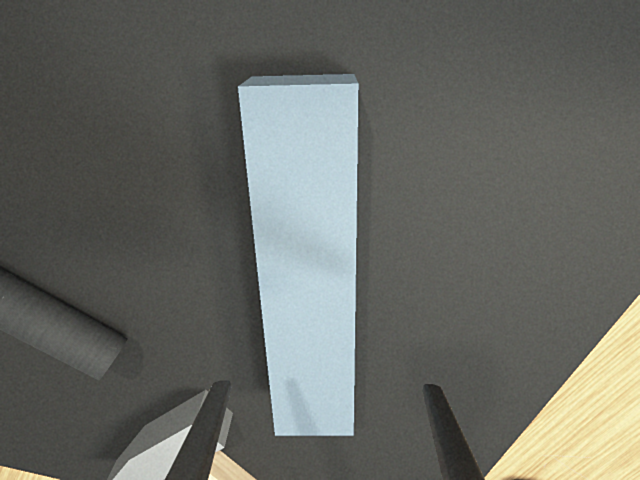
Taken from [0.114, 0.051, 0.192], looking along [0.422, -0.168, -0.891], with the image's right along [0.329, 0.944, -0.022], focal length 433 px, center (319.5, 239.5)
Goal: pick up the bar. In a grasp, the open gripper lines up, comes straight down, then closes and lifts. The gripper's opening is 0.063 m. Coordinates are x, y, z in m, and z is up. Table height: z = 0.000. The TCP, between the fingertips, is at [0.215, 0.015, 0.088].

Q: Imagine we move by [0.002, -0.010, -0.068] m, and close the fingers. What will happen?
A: It's held firmly, and lifts cleanly.

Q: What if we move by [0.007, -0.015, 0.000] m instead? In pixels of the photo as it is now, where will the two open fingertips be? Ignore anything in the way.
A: [200, 409] and [385, 412]

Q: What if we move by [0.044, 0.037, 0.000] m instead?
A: [376, 448] and [554, 451]

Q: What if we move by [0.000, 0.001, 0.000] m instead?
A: [234, 384] and [426, 387]

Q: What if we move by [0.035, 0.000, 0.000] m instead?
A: [270, 452] and [445, 456]

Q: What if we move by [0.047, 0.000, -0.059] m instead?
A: [294, 362] and [421, 364]

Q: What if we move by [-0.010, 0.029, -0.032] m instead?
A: [308, 284] and [478, 287]

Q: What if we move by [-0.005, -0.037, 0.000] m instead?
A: [126, 399] and [312, 403]
